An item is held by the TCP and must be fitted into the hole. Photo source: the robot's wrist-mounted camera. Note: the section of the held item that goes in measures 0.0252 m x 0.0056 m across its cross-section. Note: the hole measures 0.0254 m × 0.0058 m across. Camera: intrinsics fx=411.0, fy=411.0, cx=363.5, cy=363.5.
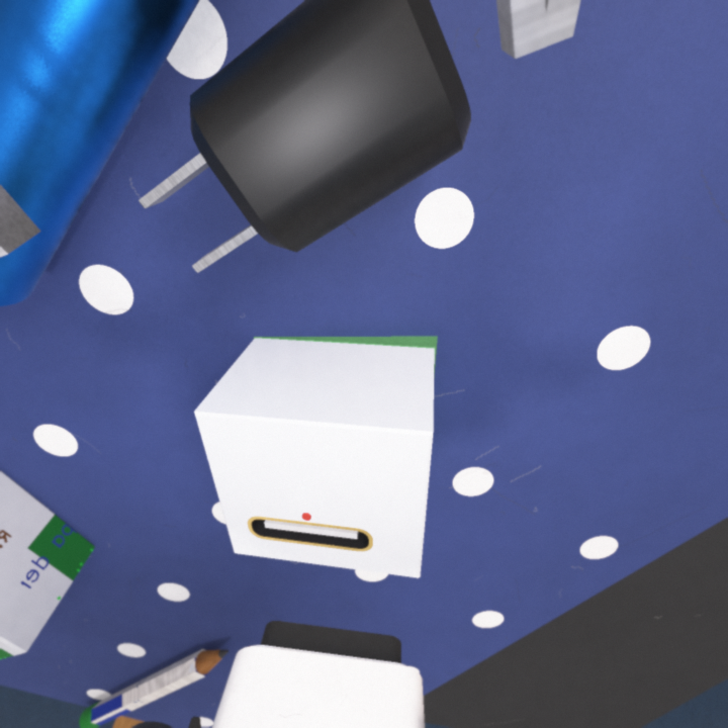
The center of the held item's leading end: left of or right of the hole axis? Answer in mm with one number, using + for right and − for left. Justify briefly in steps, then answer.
Leading end at [333, 636], hole at [309, 533]
Gap along the axis ≈ 15.4 mm
Pushed straight in, it lands at [348, 560]
Its miss has a component of 44.4 px right
Scale that way ≈ 4.69 px/mm
Offset = 44.4 / 4.69 = 9.5 mm
So: +9.5
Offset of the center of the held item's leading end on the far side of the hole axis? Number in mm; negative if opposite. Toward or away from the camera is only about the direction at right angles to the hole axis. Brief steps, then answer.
Leading end at [333, 636], hole at [309, 533]
Gap along the axis ≈ 15.4 mm
Pushed straight in, it lands at [348, 560]
Its miss has a component of 15.6 px away from the camera
Scale that way ≈ 2.84 px/mm
Offset = 15.6 / 2.84 = 5.5 mm
So: +5.5
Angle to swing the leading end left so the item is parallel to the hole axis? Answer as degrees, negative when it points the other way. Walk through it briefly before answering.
Leading end at [333, 636]
10 mm back along its center line: [324, 699]
If it were straight, that would be at [319, 701]
The difference has a component of 3.6 px right
At about 6.13 px/mm, that's 3.6 / 6.13 = 0.6 mm
Its rear end leans asin(0.6 / 10) = 3° that way, so its leading end points left
So: -3
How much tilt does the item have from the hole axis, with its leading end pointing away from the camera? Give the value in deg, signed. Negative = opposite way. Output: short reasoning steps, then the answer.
If it were straight, the item would be seen about 66° from end-on
It's seen about 58° from end-on
Its rear end leans 66 - 58 = 8° towards the camera, so its leading end points away from the camera
So: +8
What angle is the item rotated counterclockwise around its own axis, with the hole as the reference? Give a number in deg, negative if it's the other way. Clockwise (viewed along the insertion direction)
-6
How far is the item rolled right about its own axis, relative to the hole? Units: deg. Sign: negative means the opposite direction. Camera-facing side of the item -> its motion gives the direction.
+6
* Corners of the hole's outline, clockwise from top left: [249, 517], [368, 532], [369, 550], [253, 535]
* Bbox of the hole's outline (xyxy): [249, 517, 369, 550]
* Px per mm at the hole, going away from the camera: 2.9
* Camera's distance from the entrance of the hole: 9.4 cm
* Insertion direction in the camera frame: [0.15, -0.51, 0.85]
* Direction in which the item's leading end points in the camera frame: [0.07, -0.41, 0.91]
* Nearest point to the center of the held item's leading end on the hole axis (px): [286, 608]
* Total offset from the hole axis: 11.0 mm
